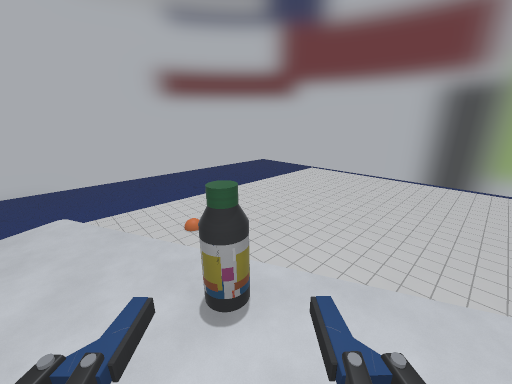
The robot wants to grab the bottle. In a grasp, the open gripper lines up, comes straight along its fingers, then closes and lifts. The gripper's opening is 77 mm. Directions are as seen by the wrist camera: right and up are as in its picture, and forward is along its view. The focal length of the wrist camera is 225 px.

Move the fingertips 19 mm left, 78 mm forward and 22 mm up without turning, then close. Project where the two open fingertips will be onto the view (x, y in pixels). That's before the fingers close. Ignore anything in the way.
(173, 232) and (264, 231)

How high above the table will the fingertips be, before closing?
79 mm

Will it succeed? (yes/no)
no

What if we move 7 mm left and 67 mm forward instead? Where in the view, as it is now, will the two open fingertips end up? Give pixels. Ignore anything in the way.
(183, 262) and (280, 261)

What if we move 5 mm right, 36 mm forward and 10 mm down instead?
(186, 292) and (304, 292)

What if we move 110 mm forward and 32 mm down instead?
(204, 281) and (283, 281)

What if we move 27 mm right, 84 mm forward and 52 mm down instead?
(229, 316) and (317, 315)
